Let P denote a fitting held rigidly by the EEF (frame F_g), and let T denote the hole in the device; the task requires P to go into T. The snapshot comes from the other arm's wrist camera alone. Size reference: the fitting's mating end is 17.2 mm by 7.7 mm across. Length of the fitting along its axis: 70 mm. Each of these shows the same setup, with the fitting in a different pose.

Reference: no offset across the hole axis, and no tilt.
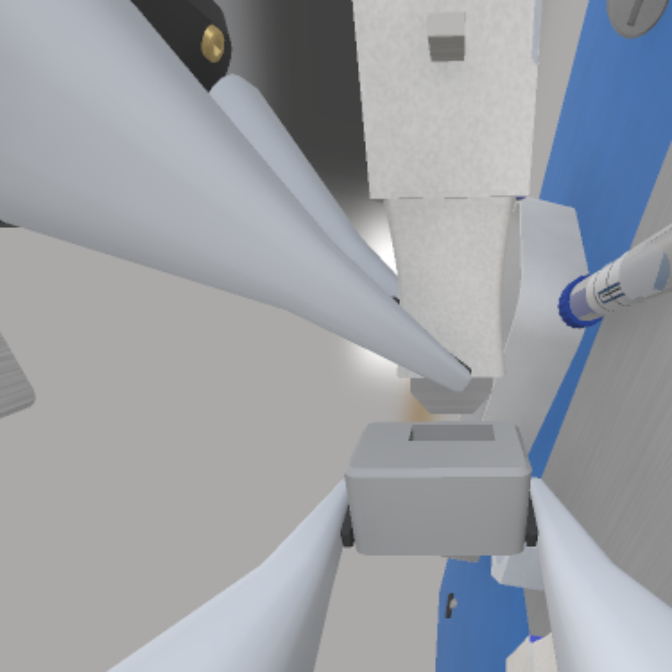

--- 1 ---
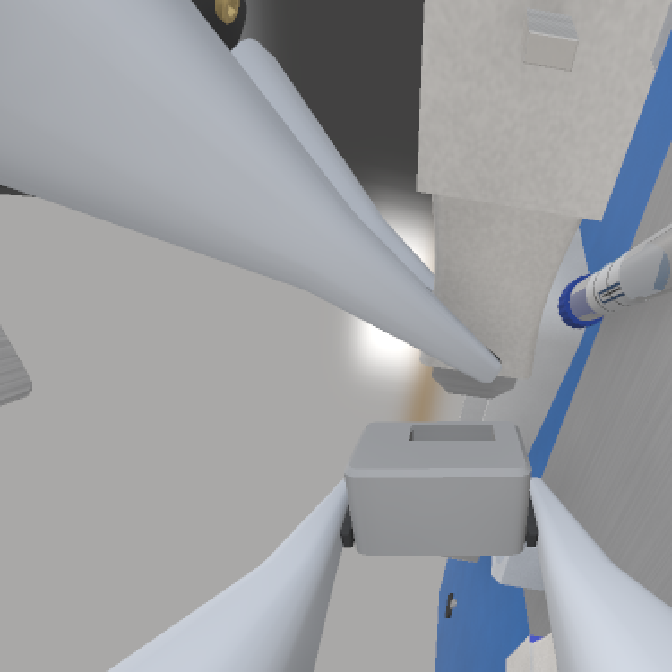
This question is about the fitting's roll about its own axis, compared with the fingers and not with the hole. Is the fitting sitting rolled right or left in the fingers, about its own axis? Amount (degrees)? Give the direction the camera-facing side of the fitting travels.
0 degrees
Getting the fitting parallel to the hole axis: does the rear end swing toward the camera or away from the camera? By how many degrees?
Away, 25 degrees
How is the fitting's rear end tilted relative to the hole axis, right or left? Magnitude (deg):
Right, 8 degrees
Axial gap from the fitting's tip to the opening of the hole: 9.7 mm

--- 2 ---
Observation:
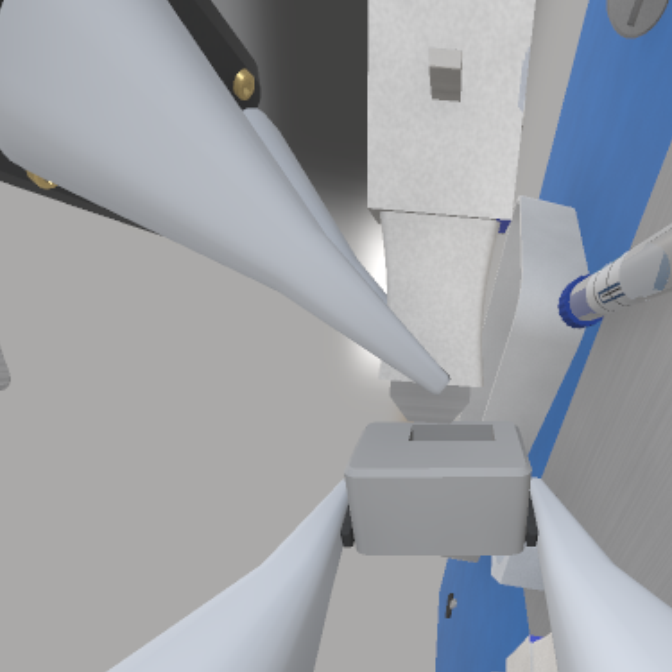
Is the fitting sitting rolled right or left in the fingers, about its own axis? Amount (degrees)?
0 degrees
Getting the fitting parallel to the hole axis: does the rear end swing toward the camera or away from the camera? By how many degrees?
Toward, 10 degrees
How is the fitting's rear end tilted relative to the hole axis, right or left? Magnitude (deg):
Right, 5 degrees
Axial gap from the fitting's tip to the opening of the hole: 2.8 mm

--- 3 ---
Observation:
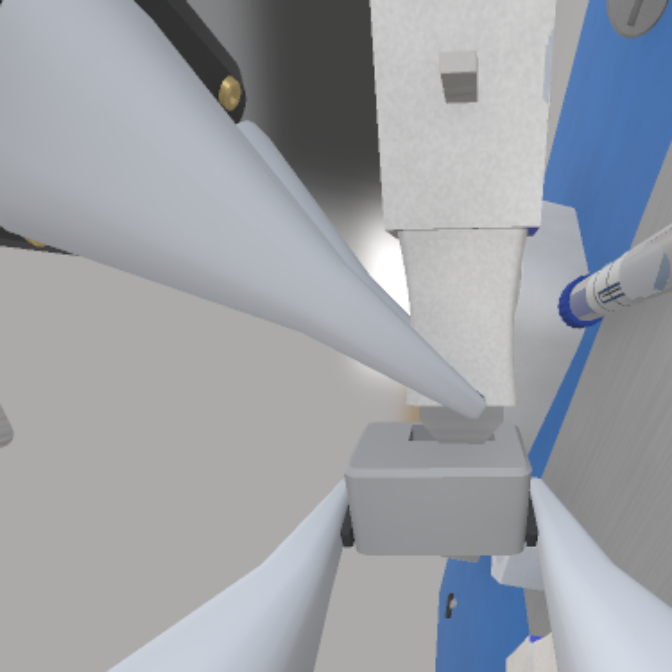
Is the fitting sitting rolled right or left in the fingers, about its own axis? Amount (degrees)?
Left, 6 degrees
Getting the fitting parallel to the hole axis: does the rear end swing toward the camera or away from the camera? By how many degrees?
Toward, 7 degrees
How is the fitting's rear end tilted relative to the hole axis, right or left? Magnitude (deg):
0 degrees
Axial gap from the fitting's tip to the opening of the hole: 0.4 mm

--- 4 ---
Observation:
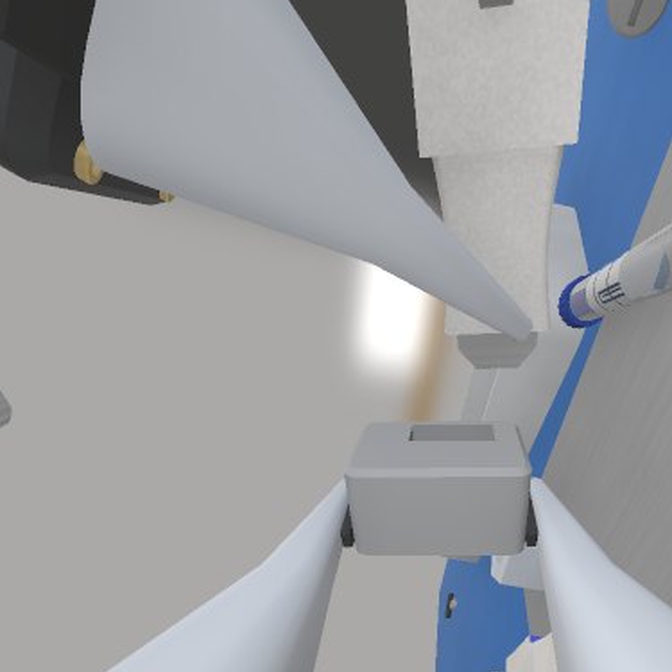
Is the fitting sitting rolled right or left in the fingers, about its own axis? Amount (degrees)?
Left, 19 degrees
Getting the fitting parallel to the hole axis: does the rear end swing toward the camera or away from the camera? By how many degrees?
Away, 6 degrees
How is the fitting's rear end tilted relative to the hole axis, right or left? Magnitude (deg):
Left, 3 degrees
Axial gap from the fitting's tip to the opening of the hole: 12.7 mm

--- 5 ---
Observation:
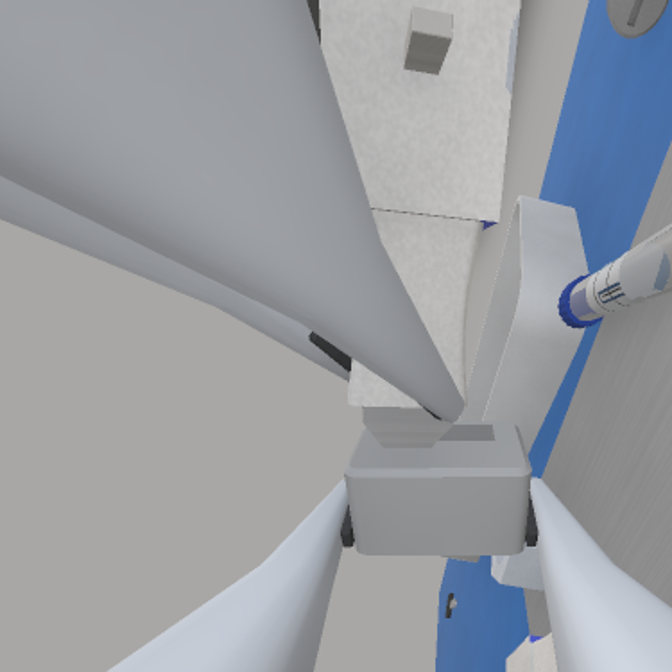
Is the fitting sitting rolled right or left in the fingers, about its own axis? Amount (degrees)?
Left, 30 degrees
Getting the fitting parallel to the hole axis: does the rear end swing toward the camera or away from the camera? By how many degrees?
Toward, 7 degrees
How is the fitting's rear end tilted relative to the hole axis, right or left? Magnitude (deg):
Right, 5 degrees
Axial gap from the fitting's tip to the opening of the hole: 2.7 mm

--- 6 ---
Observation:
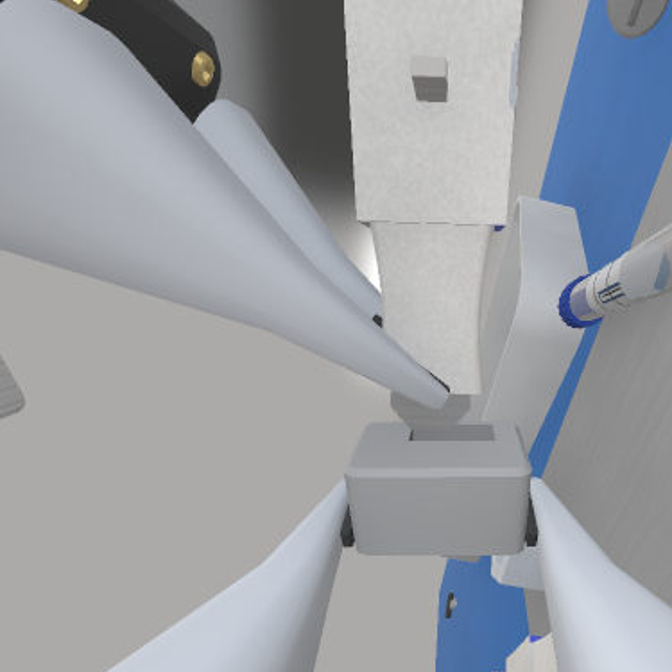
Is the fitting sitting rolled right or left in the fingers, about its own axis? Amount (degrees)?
0 degrees
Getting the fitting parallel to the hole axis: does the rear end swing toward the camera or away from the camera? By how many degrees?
Toward, 4 degrees
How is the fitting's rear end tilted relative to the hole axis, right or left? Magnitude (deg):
Right, 2 degrees
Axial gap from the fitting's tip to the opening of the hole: 1.4 mm
